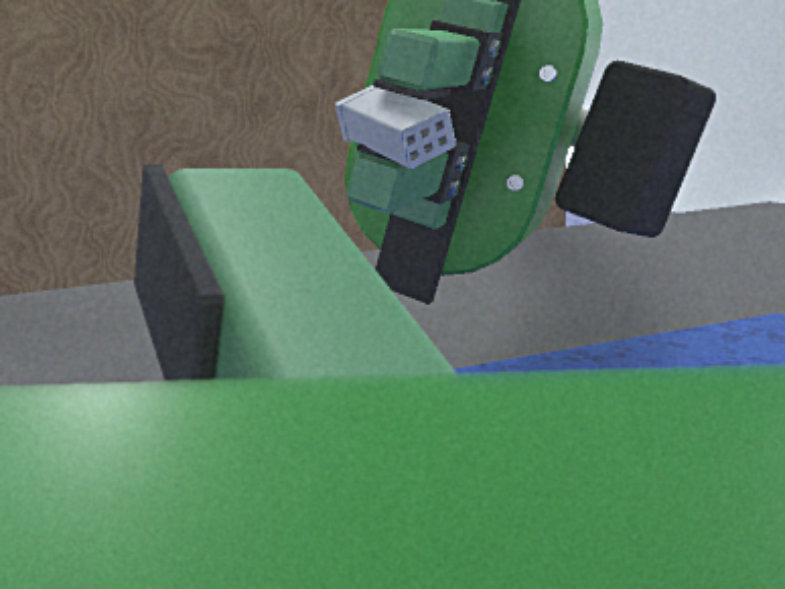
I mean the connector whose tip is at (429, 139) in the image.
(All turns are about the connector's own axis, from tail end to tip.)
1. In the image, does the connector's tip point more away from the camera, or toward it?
toward

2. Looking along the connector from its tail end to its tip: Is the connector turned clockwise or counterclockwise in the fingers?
clockwise
